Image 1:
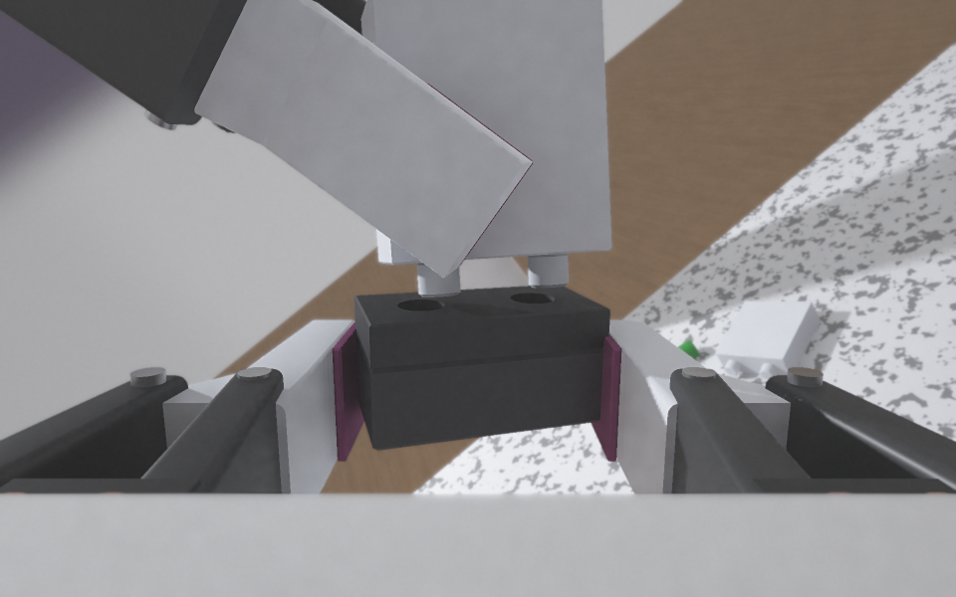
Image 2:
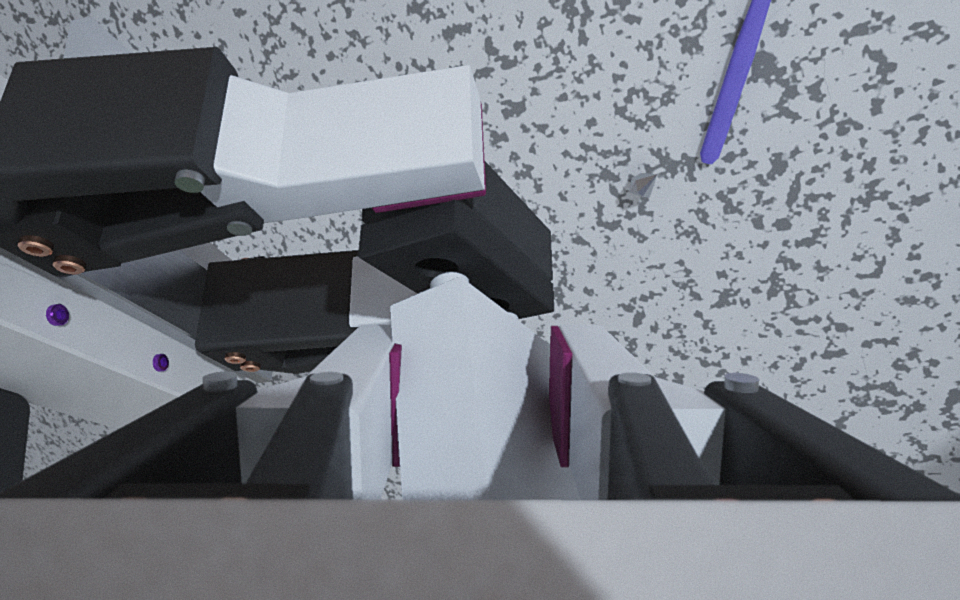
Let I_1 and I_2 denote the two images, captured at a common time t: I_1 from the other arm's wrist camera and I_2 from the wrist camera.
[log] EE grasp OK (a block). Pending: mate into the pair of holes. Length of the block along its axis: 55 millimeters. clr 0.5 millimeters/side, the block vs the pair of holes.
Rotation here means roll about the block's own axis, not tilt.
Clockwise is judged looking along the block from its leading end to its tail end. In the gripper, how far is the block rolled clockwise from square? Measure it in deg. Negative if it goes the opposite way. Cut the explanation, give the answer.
30.3
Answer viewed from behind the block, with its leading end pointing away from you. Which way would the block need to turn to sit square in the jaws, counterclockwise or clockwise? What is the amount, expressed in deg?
30.3 degrees clockwise
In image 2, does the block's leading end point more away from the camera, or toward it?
Away
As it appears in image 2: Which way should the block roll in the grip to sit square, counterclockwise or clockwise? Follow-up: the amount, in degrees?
30.3 degrees clockwise
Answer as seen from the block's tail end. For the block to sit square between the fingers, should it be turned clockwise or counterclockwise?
Clockwise
